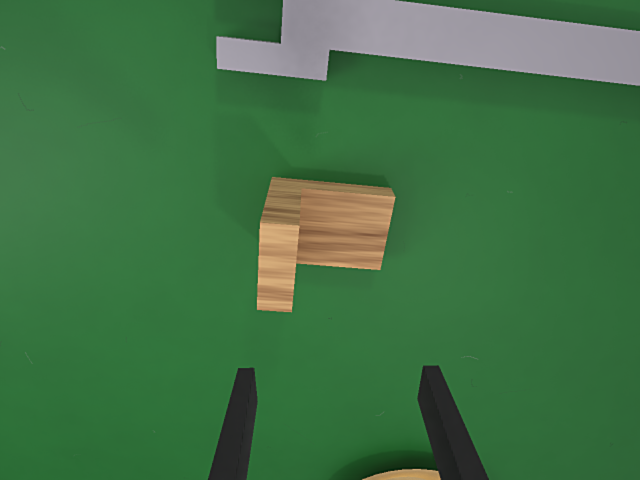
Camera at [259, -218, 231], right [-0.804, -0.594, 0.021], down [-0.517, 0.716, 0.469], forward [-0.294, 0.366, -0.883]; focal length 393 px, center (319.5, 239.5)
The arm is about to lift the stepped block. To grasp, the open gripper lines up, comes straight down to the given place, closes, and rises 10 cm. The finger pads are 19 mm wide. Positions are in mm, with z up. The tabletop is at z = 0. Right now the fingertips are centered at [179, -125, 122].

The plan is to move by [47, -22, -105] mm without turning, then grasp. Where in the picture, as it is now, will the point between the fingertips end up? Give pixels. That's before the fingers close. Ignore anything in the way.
[284, 182]

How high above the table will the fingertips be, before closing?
17 mm

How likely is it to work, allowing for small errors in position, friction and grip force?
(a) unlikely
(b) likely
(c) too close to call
b
